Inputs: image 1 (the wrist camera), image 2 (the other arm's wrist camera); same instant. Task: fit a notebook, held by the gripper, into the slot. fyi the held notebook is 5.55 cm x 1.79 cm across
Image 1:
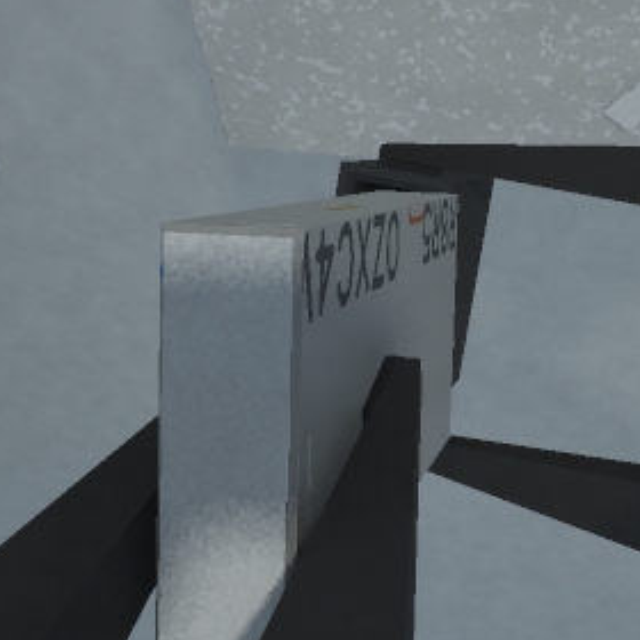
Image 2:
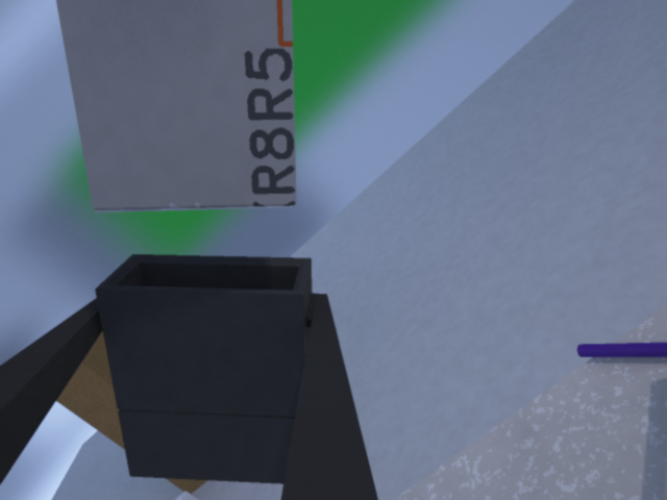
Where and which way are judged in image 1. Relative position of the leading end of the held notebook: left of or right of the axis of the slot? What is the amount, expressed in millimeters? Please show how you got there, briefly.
Leading end at (416, 313), slot at (375, 301)
Gap along the axis ≈ 29.7 mm
Pushed straight in, it lands at (439, 297)
Its miss has a component of 63.7 px right
Scale that way ≈ 3.88 px/mm
Offset = 63.7 / 3.88 = 16.4 mm
=> 16.4 mm right

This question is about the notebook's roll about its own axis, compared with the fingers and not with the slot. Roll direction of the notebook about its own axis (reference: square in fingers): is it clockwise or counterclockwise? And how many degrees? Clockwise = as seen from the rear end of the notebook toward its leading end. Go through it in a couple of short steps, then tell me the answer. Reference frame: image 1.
Across its leading end, its midline runs from (412, 430) to (420, 194)
Square in the fingers, that would run from (412, 430) to (420, 194)
So it's rolled about 0°
=> 0°

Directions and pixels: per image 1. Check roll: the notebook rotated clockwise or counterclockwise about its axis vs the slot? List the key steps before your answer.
Across its leading end, its midline runs from (412, 430) to (420, 194)
Matched to the slot, that would run from (396, 428) to (436, 196)
So it's rolled about 8° counterclockwise
=> counterclockwise

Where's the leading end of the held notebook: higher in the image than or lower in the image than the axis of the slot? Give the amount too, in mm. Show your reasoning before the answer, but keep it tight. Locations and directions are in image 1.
Leading end at (416, 313), slot at (375, 301)
Gap along the axis ≈ 29.7 mm
Pushed straight in, it lands at (439, 297)
Its miss has a component of 4.8 px up in the image
Scale that way ≈ 3.89 px/mm
Offset = 4.8 / 3.89 = 1.2 mm
=> 1.2 mm higher

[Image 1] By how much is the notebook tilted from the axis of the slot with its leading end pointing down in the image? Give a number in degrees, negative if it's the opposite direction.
0
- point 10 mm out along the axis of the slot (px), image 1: (366, 306)
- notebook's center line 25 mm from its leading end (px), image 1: (392, 330)
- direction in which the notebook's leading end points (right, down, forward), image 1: [0.06, -0.08, 1.00]
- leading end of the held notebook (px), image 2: (201, 201)
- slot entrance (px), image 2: (210, 271)
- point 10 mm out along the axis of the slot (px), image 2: (207, 244)
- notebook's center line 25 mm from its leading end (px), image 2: (192, 114)
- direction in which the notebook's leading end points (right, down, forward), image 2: [0.00, 0.93, 0.38]
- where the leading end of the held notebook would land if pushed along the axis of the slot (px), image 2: (209, 292)

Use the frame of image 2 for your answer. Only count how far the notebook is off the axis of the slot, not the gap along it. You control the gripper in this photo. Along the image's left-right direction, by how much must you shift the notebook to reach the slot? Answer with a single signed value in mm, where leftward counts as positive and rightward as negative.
-0.8 mm
